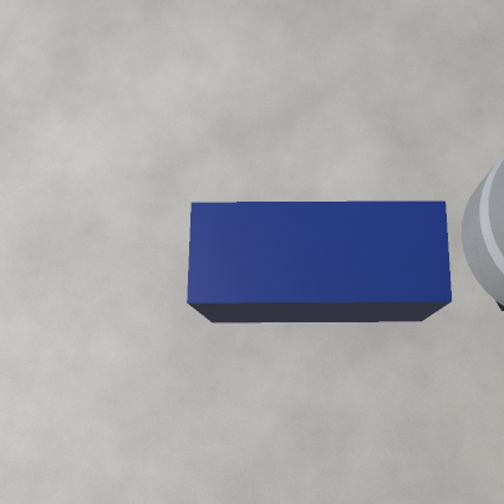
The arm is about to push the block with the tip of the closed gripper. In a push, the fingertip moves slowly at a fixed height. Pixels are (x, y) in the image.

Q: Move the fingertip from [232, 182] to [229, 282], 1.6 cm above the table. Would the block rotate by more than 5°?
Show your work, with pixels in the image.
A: In the image, it goes mostly down.
The center of mass is at [317, 267]. Projected to the push's height, it's at [316, 275].
The push's line passes left of the center of mass.
Pushing down, left of the center of mass, turns it counterclockwise.
Answer: Yes.
